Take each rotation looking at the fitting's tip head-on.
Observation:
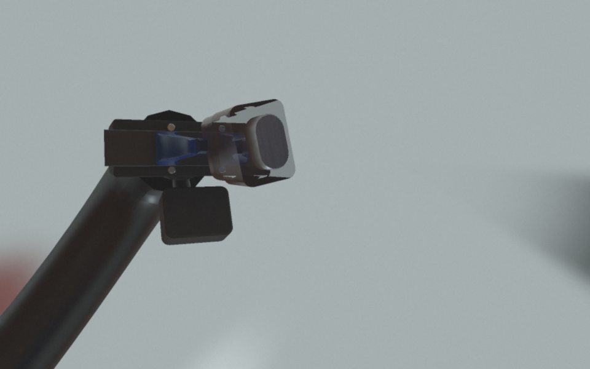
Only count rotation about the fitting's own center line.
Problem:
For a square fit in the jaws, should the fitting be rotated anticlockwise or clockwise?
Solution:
clockwise
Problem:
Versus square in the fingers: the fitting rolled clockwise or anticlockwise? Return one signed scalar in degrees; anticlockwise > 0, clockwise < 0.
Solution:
+12
